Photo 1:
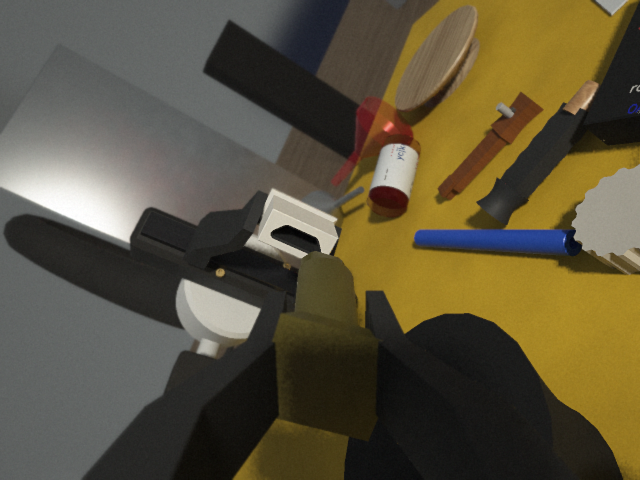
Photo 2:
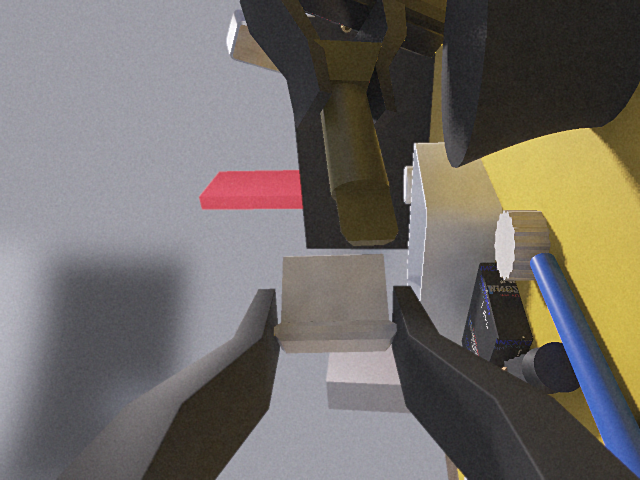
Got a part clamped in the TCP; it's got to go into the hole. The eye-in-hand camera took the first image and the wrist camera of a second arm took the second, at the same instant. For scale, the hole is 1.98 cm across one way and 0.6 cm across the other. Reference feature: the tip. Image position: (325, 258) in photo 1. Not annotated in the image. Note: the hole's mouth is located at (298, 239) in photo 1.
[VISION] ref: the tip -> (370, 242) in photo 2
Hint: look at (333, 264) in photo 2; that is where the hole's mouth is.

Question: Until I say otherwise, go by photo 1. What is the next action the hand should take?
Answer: Swing the part's rear end 5° to the right and 4° further from the camera, pivoting on its tip. Roll it 10° clockwise, as seen from its rear end. Move the part 9 mm to the left and 7 mm nearer to the camera. Then slide it straight in.
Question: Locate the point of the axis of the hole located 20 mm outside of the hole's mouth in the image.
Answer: (300, 261)
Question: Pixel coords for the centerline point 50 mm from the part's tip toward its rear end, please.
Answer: (326, 326)
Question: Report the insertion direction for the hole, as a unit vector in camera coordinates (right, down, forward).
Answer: [-0.08, -0.37, 0.92]
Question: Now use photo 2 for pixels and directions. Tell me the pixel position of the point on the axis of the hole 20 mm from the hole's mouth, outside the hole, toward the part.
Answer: (331, 206)
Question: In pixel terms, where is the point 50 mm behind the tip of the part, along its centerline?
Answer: (346, 117)
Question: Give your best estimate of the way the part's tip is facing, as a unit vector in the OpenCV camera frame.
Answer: [0.11, 0.88, -0.46]
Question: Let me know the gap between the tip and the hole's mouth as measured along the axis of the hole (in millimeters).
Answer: 7 mm
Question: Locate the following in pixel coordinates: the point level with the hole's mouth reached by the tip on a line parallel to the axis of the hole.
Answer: (371, 263)
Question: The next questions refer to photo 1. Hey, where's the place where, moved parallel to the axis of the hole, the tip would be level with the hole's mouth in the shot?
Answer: (324, 250)
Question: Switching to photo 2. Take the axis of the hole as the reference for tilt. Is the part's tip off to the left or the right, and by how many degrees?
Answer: The right, 6°
